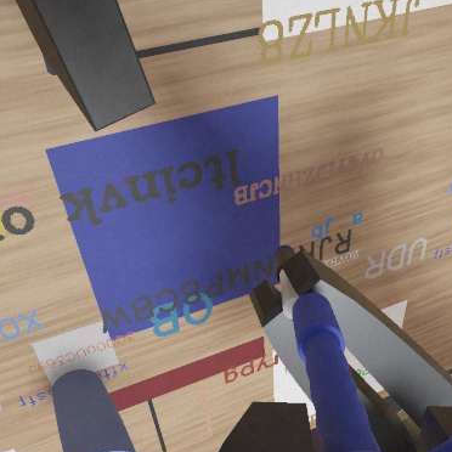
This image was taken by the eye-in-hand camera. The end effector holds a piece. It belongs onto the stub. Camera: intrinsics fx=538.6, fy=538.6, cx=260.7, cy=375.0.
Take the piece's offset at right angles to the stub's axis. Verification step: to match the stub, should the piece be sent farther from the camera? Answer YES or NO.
NO
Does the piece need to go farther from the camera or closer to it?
Closer to the camera, by 1 mm.
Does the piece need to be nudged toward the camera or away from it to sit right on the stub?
Toward it
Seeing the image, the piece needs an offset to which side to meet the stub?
The left
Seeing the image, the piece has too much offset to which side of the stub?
The right
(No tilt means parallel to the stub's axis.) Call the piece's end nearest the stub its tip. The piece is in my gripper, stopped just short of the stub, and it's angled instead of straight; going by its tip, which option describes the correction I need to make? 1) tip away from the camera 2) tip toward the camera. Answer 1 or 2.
1
